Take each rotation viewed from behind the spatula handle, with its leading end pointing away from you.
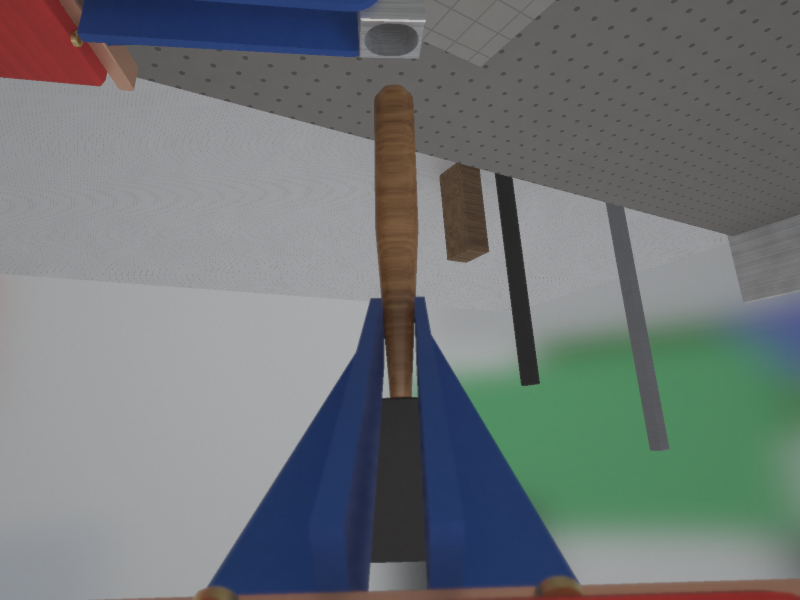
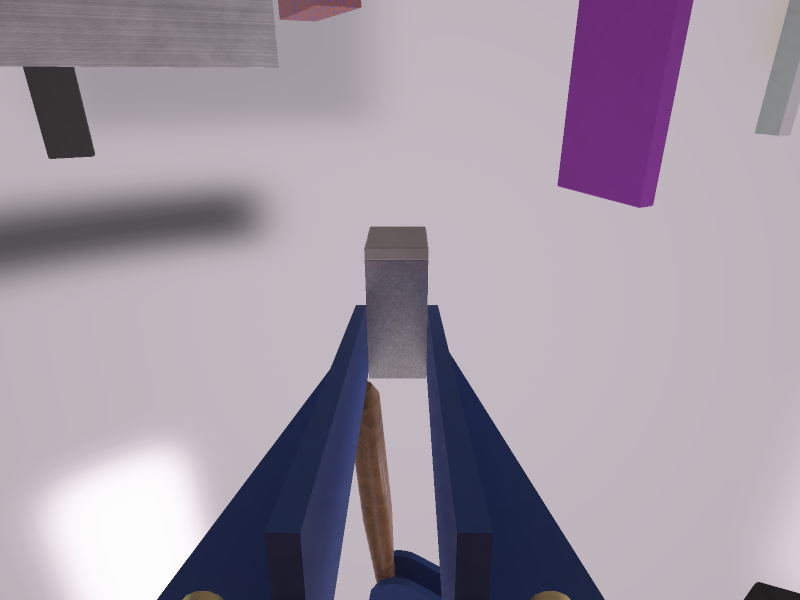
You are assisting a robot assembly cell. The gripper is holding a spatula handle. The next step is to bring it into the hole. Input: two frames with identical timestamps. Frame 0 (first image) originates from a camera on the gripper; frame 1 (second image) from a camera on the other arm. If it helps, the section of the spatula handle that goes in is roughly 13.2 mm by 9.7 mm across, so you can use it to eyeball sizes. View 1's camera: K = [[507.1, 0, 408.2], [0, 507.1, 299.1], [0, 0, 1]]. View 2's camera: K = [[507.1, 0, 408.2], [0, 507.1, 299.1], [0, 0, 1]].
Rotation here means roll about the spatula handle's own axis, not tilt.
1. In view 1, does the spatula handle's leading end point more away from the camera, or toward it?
Away
